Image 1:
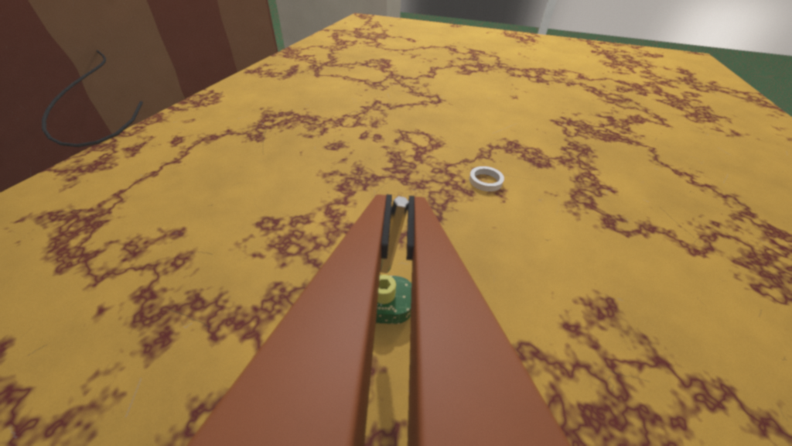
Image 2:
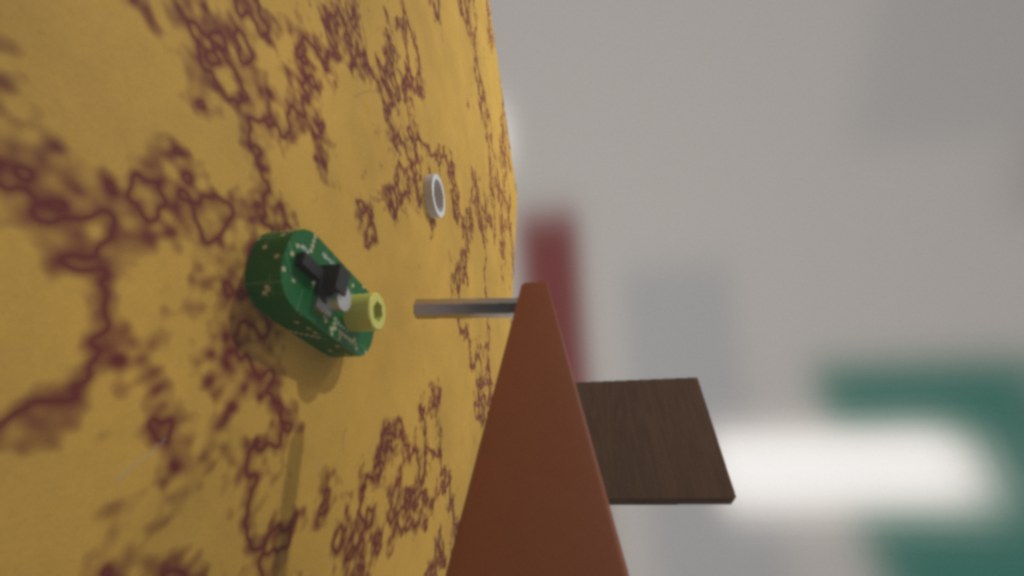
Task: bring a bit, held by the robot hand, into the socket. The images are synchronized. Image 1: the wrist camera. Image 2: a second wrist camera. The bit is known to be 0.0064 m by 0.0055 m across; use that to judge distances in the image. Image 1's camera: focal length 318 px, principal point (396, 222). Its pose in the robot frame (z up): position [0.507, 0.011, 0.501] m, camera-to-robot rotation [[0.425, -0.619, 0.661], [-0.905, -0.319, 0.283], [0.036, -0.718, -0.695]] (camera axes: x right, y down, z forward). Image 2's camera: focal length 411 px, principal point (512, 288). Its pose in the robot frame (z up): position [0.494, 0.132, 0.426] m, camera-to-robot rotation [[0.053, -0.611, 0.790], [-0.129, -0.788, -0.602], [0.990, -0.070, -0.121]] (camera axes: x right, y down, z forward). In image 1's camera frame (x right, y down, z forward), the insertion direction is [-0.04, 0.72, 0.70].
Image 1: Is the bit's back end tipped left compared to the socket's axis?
no
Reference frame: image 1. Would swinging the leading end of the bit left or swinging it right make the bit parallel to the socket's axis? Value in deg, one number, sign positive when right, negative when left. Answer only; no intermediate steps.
9
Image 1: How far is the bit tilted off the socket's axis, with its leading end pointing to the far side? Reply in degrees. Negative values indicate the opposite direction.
-1
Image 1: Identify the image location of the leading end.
(384, 268)
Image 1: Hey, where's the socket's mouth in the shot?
(384, 284)
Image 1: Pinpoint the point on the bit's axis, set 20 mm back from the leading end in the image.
(391, 240)
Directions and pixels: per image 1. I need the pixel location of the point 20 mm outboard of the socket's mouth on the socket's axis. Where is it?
(384, 258)
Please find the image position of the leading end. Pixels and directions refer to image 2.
(415, 309)
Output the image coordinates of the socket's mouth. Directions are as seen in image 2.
(378, 311)
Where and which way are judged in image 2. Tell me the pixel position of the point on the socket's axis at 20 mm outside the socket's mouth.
(438, 307)
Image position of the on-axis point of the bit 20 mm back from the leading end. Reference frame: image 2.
(478, 308)
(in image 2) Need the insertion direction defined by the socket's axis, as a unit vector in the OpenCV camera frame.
[-0.99, 0.07, 0.12]
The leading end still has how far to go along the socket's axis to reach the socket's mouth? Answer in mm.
12.4 mm
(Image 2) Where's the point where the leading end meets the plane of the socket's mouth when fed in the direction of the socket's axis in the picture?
(377, 311)
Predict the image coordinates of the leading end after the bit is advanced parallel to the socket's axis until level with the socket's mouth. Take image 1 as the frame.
(383, 284)
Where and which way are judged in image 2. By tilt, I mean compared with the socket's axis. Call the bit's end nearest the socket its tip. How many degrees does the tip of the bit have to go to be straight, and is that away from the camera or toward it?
8°, away from the camera
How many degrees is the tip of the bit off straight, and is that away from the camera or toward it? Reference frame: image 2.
8°, toward the camera
